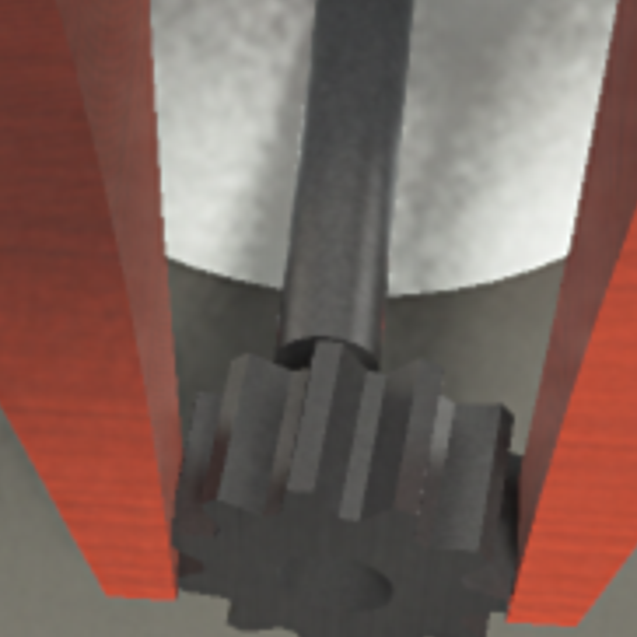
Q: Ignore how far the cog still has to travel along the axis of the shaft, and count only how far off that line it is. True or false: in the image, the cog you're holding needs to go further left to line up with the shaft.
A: True

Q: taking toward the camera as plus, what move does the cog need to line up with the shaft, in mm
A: -2 mm

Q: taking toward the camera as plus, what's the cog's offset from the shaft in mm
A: +2 mm

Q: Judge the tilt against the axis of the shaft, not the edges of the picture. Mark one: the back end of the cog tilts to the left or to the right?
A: left
